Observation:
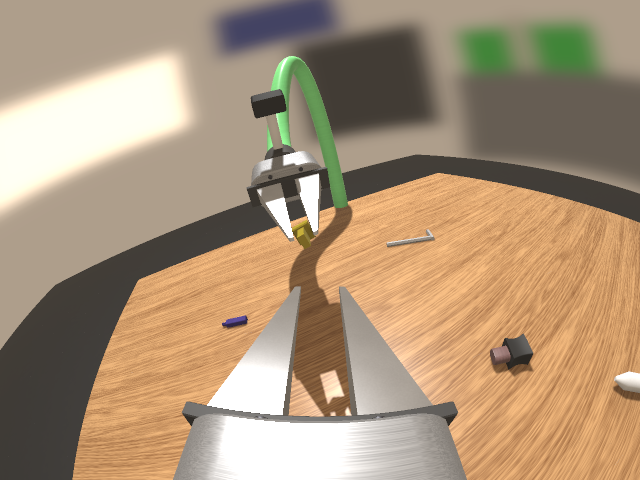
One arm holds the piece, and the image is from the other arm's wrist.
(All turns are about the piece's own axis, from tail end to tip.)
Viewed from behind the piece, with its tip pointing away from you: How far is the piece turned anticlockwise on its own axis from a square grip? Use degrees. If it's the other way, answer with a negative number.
-16
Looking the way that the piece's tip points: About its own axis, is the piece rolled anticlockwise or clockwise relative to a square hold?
Clockwise
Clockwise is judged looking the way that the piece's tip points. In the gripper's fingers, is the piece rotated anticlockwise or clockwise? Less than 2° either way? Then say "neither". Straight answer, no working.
Clockwise
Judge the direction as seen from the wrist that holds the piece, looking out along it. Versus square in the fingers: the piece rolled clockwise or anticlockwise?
Clockwise
